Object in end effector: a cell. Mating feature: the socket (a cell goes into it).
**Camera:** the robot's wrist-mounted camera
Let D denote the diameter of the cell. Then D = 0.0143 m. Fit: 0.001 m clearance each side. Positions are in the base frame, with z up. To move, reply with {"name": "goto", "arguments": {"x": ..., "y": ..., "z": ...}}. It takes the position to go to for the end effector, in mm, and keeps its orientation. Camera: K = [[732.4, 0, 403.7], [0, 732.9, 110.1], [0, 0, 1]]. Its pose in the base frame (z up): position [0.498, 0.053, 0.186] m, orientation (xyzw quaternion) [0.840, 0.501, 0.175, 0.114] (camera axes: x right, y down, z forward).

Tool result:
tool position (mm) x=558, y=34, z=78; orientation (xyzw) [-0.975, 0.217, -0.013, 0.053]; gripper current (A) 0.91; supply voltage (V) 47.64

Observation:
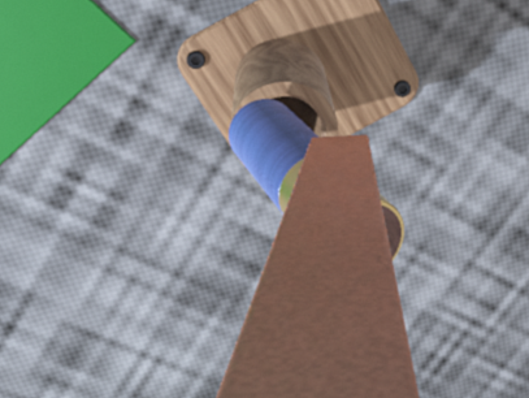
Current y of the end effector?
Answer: 34
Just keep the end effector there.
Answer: {"name": "goto", "arguments": {"x": 558, "y": 34, "z": 78}}
